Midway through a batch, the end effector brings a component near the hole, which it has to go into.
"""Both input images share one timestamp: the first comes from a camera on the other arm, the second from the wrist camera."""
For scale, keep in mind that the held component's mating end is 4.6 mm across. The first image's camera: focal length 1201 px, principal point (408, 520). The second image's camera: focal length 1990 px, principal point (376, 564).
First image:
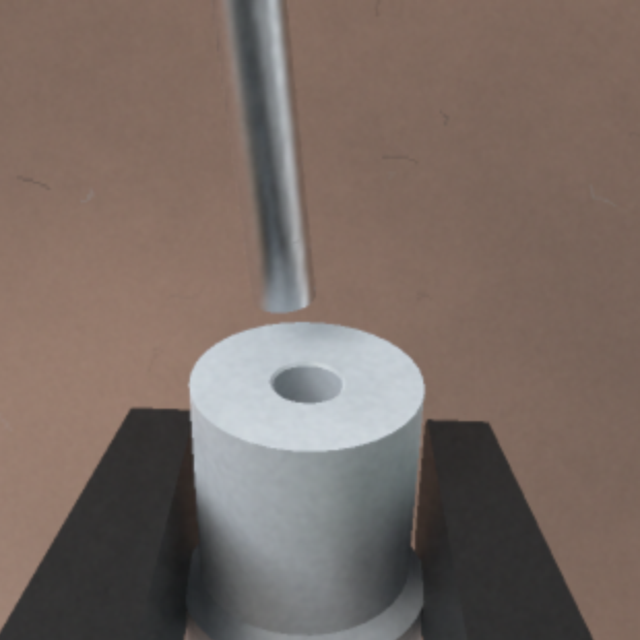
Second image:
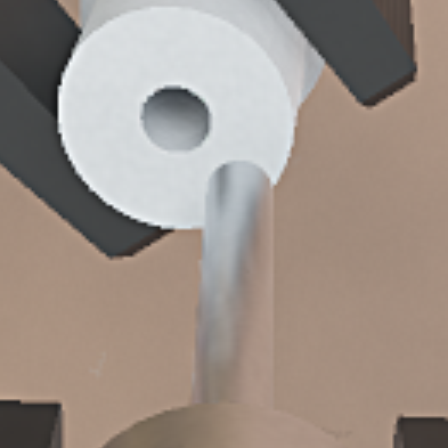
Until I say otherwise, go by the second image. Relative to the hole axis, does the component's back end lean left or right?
Right
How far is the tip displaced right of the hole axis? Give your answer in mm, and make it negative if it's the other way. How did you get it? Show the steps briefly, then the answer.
Tip at (239, 192), hole at (175, 121)
Gap along the axis ≈ 3.6 mm
Pushed straight in, it lands at (244, 170)
Its miss has a component of 79.3 px right
Scale that way ≈ 14.57 px/mm
Offset = 79.3 / 14.57 = 5.4 mm
=> 5.4
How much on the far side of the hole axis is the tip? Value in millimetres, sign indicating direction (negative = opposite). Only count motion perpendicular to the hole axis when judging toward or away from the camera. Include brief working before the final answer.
The second image: tip at (239, 192), hole at (175, 121)
The first image: tip at (283, 296), hole at (307, 382)
Let g be the gap along the axis, d the offset away from the second image's camera, and s the offset to the right in the second image
s ≈ 5.4 mm
In the second image it looks 3.1 mm out along the axis: 0.42 g + 0.91 d - 0.04 s = 3.1
In the first image it looks 6.0 mm out along the axis: 0.84 g + 0.34 d + 0.43 s = 6.0
Solving: g = 3.6 mm, d = 2.0 mm
=> 2.0
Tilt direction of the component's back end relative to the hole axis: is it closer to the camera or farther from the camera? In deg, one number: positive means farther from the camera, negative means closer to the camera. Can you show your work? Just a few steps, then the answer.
If it were straight, the component would be seen about 26° from end-on
It's seen about 22° from end-on
Its back end leans 26 - 22 = 4° closer to the camera, so its tip points farther from the camera
=> -4
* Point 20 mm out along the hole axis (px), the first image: (311, 95)
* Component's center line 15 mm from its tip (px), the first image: (258, 85)
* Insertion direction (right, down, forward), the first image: [-0.06, 0.77, 0.63]
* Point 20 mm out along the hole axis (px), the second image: (134, 255)
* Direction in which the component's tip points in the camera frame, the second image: [-0.04, -0.54, 0.84]
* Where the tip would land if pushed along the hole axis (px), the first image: (283, 339)
